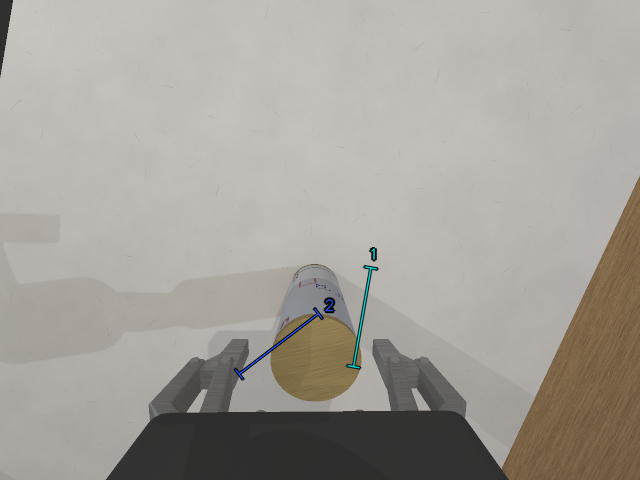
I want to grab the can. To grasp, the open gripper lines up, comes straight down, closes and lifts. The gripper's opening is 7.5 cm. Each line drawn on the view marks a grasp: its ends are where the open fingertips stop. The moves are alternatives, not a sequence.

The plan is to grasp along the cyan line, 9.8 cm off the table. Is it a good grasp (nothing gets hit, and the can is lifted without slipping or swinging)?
No.

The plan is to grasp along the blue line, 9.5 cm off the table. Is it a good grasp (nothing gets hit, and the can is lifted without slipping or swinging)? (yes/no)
no
